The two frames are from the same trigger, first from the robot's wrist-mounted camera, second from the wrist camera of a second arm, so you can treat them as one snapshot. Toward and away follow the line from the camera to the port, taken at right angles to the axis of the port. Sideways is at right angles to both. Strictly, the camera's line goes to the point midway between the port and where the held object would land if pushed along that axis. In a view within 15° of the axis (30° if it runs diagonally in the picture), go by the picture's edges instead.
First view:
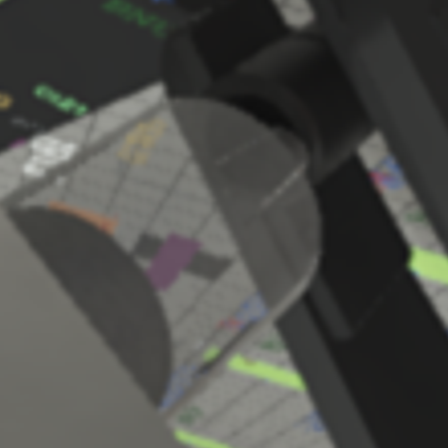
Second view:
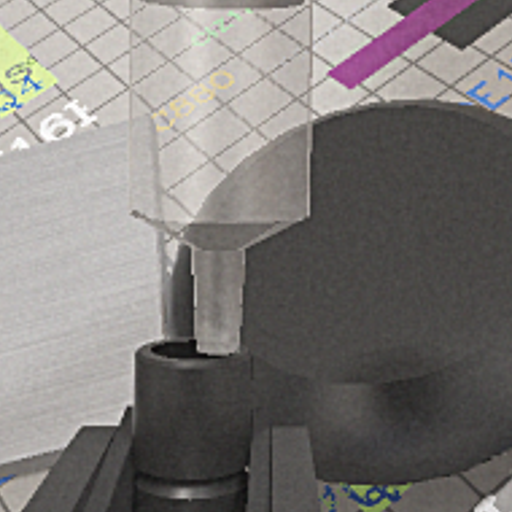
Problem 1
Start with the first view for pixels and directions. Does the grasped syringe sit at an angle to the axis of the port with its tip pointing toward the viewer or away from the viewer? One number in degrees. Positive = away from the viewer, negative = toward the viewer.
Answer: -0.2
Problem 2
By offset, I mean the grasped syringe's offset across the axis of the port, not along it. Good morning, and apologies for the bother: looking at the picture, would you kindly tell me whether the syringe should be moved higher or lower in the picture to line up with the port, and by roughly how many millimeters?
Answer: Higher, by 2.0 mm
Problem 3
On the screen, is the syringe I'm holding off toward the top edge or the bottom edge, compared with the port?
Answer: bottom
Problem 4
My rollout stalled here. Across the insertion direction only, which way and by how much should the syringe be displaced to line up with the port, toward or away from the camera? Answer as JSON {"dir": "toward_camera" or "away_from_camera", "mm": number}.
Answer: {"dir": "away_from_camera", "mm": 1.8}
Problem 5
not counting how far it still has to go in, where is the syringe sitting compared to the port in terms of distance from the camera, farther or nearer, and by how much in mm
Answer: nearer, 1.8 mm
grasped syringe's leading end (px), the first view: (282, 153)
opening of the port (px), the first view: (251, 143)
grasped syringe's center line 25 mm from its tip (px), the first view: (110, 286)
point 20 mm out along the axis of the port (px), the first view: (118, 242)
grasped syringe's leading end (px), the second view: (217, 349)
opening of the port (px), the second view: (194, 349)
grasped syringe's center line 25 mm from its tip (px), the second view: (221, 63)
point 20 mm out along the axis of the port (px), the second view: (197, 125)
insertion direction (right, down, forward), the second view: [-0.02, 1.00, 0.07]
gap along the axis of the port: 0.4 mm
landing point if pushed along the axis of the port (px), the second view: (217, 353)
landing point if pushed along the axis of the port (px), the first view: (285, 151)
